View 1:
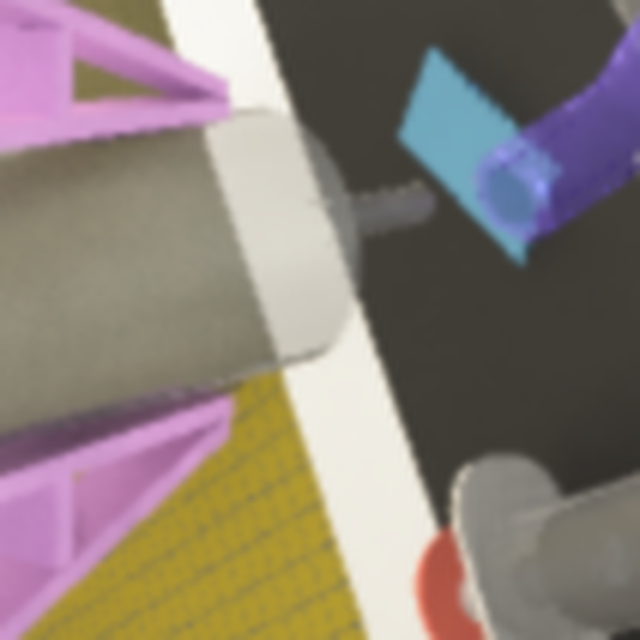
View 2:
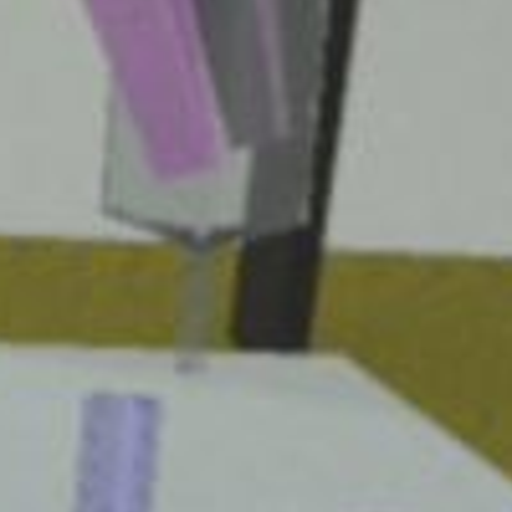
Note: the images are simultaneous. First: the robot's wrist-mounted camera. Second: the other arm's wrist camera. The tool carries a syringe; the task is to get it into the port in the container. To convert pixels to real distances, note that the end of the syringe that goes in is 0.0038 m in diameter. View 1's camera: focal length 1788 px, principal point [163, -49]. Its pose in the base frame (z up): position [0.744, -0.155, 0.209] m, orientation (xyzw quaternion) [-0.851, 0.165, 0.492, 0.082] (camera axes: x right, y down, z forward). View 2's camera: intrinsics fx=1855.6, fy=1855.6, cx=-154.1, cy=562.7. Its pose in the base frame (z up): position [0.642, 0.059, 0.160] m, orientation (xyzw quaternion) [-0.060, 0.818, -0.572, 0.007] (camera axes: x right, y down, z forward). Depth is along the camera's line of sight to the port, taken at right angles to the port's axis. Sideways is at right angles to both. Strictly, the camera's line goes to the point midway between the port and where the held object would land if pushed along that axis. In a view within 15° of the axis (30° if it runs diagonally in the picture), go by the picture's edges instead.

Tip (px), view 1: [423, 202]
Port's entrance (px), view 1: [509, 198]
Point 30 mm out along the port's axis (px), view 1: [250, 366]
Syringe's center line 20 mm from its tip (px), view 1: [233, 243]
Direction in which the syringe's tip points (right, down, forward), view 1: [0.83, -0.08, 0.55]
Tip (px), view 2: [189, 369]
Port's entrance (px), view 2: [123, 397]
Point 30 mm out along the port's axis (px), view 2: [149, 115]
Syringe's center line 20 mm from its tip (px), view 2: [205, 174]
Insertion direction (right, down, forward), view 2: [-0.09, 1.00, 0.01]
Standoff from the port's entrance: 3 mm
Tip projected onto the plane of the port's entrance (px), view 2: [186, 399]
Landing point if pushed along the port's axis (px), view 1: [447, 187]
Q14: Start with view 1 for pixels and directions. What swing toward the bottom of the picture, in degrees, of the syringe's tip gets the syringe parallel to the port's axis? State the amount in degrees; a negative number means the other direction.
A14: -15
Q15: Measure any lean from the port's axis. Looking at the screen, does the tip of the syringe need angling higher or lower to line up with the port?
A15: Higher
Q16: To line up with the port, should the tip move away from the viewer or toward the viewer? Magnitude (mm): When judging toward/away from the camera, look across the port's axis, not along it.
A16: Toward, 6 mm
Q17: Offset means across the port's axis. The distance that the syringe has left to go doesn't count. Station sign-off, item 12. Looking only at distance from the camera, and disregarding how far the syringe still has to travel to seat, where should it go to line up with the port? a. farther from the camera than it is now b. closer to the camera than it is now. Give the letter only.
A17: b
